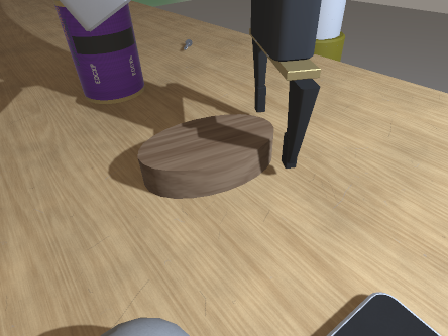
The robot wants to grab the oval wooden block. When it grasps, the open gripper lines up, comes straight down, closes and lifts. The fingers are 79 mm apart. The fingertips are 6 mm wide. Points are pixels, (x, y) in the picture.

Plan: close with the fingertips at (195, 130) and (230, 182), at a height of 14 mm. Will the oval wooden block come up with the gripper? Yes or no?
Yes
